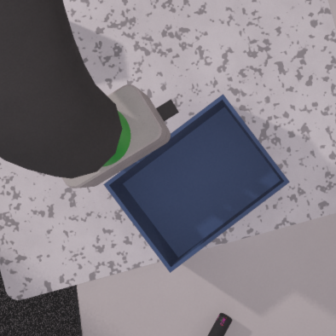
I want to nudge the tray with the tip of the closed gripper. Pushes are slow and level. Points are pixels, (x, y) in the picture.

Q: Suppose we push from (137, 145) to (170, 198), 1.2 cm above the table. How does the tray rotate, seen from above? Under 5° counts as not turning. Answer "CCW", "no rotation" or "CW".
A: CCW
